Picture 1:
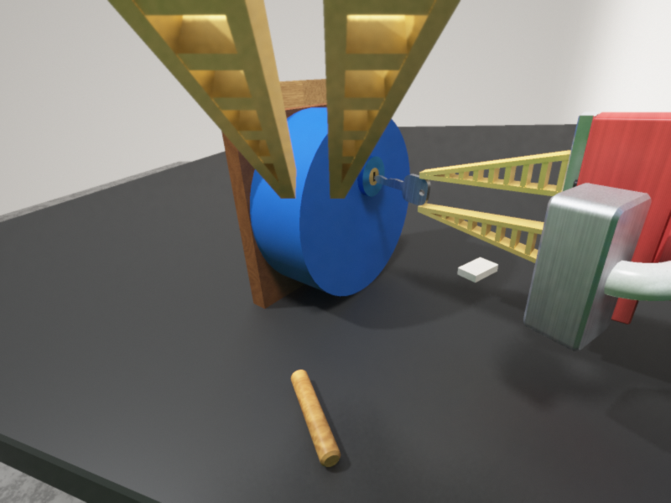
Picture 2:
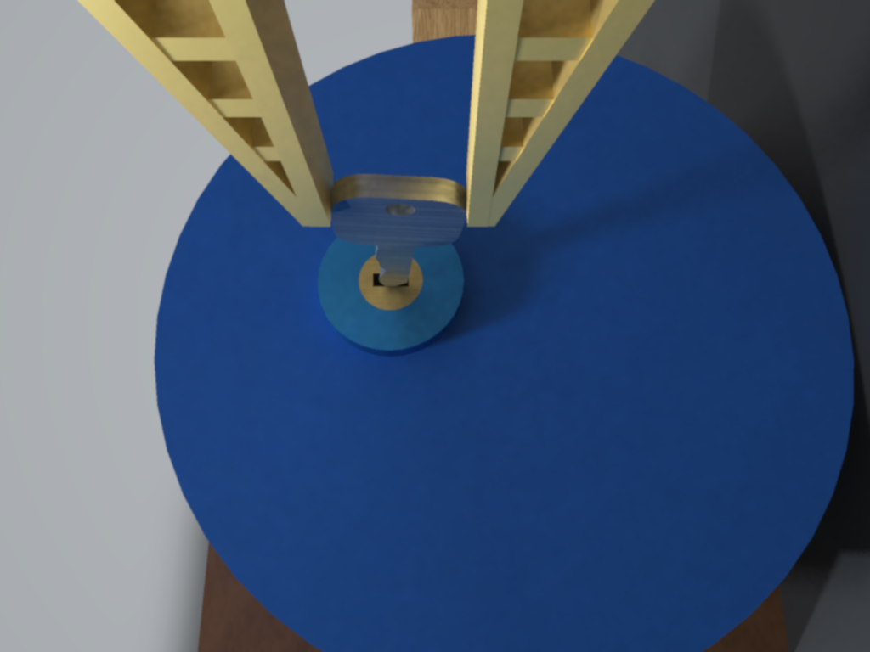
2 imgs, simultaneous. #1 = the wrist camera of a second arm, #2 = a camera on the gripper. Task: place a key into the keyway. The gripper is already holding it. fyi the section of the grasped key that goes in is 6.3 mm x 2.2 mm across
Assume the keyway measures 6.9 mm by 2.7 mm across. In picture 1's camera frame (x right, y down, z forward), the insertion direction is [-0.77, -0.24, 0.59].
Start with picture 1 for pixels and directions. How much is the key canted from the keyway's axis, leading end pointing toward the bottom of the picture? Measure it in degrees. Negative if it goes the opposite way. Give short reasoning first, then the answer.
Leading end at (375, 177)
30 mm back along its center line: (411, 188)
If it were straight, that would be at (413, 182)
The difference has a component of 6.2 px toward the bottom of the picture
At about 1.56 px/mm, that's 6.2 / 1.56 = 4.0 mm
Its rear end leans asin(4.0 / 30) = 8° that way, so its leading end points toward the top of the picture
Answer: -8
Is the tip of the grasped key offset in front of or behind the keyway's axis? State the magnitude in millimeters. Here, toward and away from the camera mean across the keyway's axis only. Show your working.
Picture 1: leading end at (375, 177), keyway at (374, 176)
Picture 2: leading end at (389, 280), keyway at (390, 279)
Let g be the gap along the axis, d the offset away from picture 1's camera, and s the offset downward in picture 1
s ≈ 0.2 mm
In picture 1 it looks 0.9 mm out along the axis: 0.84 g + 0.54 d = 0.9
In picture 2 it looks -0.1 mm out along the axis: 0.37 g + 0.81 d - 0.44 s = -0.1
Solving: g = 1.5 mm, d = -0.7 mm
Answer: In front, 0.7 mm
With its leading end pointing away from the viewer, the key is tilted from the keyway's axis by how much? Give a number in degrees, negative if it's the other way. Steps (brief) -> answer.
If it were straight, the key would be seen about 58° from end-on
It's seen about 55° from end-on
Its rear end leans 58 - 55 = 3° toward the viewer, so its leading end points away from the viewer
Answer: 3
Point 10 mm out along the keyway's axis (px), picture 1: (386, 178)
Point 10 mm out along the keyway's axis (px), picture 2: (386, 259)
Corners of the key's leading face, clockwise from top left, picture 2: (385, 274), (395, 275), (394, 286), (384, 285)
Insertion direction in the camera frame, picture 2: [0.00, 0.30, 0.95]
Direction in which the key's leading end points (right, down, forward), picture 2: [-0.11, 0.21, 0.97]
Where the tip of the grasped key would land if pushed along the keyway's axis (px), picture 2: (390, 283)
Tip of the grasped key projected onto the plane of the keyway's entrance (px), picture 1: (373, 176)
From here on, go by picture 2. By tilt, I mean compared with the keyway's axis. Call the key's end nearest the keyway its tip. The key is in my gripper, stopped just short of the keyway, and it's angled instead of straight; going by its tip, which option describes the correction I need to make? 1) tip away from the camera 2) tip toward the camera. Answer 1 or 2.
2
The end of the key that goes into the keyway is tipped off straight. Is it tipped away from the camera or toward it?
away
